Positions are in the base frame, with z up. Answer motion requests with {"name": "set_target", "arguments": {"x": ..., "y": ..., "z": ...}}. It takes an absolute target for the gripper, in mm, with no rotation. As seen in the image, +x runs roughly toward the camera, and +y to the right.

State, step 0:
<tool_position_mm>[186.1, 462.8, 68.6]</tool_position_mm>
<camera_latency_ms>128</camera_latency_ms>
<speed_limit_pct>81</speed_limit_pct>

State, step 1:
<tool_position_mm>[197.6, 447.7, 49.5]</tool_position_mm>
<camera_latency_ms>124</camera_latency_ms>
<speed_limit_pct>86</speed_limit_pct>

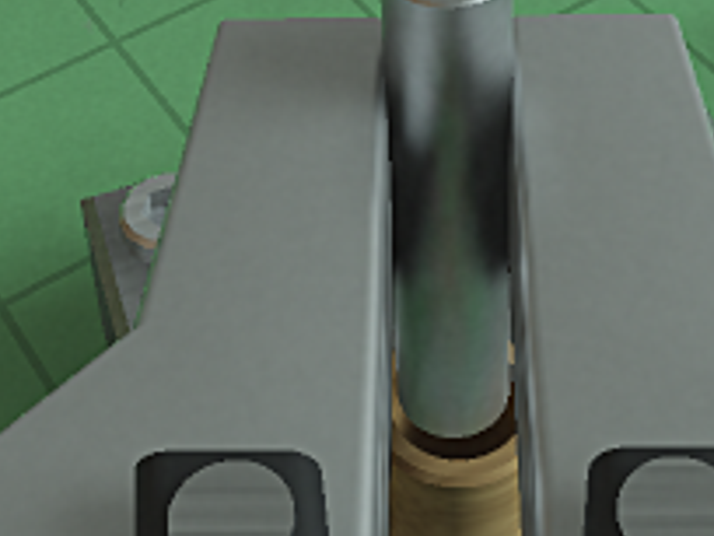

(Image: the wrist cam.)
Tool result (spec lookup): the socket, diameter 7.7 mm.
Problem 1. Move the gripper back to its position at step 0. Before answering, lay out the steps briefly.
Now at [197.6, 447.7, 49.5]
Move by [-11.5, 15.1, 19.1]
x: 197.6 - 11.5 = 186.1
y: 447.7 + 15.1 = 462.8
z: 49.5 + 19.1 = 68.6
Answer: {"name": "set_target", "arguments": {"x": 186.1, "y": 462.8, "z": 68.6}}
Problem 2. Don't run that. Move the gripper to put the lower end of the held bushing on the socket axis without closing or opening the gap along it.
{"name": "set_target", "arguments": {"x": 197.1, "y": 448.0, "z": 49.5}}
